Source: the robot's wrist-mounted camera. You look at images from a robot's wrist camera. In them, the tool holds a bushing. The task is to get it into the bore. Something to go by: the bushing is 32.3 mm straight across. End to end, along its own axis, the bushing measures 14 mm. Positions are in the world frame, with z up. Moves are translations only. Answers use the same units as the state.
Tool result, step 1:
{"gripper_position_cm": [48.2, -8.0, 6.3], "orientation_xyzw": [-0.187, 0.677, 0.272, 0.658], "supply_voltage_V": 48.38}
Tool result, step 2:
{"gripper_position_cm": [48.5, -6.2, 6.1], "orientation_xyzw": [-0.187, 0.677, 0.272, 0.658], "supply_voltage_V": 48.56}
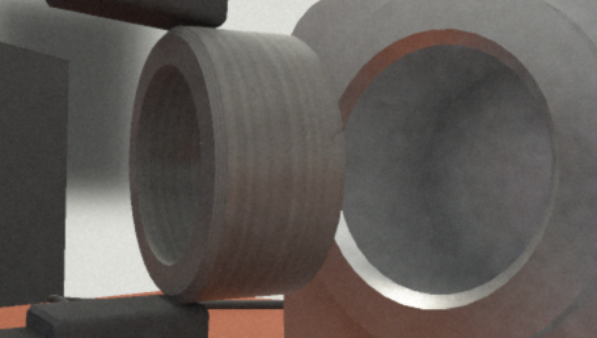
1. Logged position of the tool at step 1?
[48.2, -8.0, 6.3]
